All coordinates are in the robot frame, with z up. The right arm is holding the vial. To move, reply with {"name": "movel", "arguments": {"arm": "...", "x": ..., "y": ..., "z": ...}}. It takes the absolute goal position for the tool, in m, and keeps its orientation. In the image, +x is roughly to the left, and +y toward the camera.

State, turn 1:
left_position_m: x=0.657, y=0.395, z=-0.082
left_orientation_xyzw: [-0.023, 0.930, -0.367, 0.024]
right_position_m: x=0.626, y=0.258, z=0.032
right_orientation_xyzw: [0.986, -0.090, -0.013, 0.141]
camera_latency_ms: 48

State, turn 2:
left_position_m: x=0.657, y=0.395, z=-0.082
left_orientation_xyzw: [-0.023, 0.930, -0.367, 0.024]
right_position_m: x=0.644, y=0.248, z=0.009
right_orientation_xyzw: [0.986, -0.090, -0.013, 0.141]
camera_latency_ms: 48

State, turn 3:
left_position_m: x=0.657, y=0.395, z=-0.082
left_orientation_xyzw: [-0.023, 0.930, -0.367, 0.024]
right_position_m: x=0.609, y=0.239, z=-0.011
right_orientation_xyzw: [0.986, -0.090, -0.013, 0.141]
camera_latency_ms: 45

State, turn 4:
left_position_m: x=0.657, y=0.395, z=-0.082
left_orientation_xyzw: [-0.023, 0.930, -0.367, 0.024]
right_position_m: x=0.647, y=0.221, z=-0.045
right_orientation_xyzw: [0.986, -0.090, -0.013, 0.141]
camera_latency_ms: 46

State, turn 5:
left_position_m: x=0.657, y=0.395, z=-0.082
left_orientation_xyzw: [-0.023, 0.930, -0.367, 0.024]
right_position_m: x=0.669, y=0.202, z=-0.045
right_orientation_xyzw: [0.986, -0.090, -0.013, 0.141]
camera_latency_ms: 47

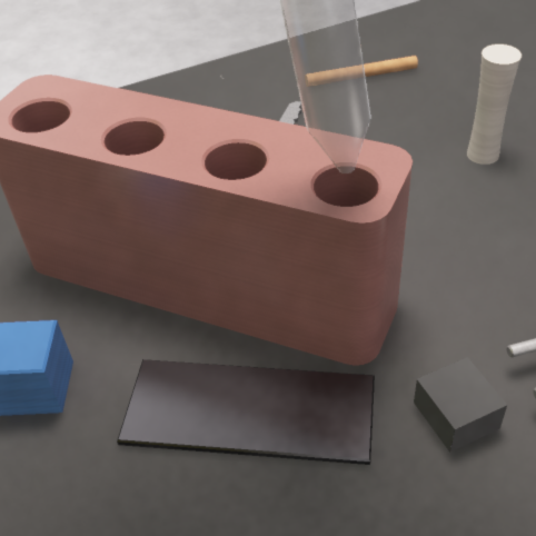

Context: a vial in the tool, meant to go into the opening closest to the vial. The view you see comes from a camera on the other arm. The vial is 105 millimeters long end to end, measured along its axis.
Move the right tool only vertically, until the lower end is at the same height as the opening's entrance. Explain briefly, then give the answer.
Now at x=0.669, y=0.202, z=-0.045
Move by x=0.000, y=0.000, z=-0.004
x: 0.669 + 0.000 = 0.669
y: 0.202 + 0.000 = 0.202
z: -0.045 - 0.004 = -0.049
Final answer: {"name": "movel", "arguments": {"arm": "right", "x": 0.669, "y": 0.202, "z": -0.049}}
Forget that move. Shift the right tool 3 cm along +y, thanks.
{"name": "movel", "arguments": {"arm": "right", "x": 0.669, "y": 0.232, "z": -0.045}}
